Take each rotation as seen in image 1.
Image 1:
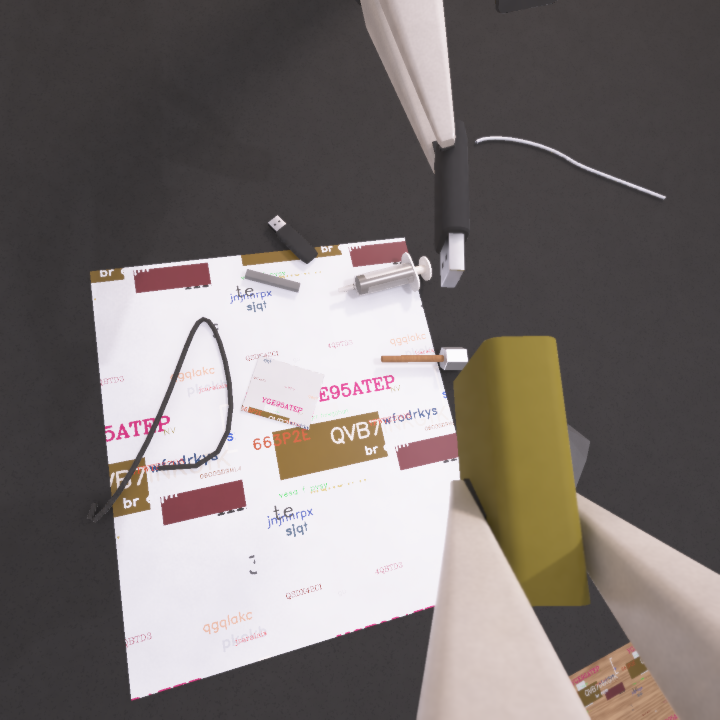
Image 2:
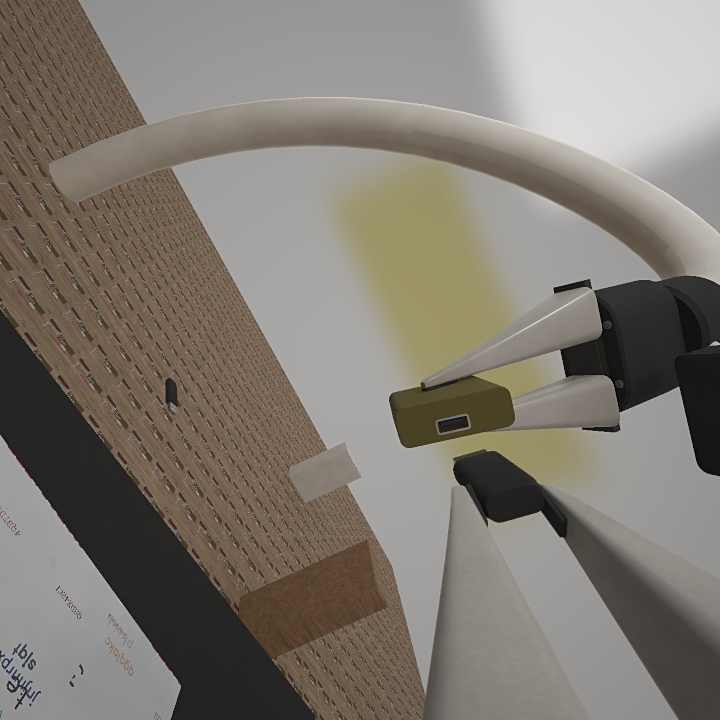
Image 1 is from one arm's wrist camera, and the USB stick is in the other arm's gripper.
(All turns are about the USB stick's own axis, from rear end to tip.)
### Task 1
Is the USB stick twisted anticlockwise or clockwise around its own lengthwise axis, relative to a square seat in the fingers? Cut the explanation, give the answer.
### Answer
Clockwise
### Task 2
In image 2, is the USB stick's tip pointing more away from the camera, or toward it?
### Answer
Away
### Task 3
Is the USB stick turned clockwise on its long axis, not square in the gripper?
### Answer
Yes
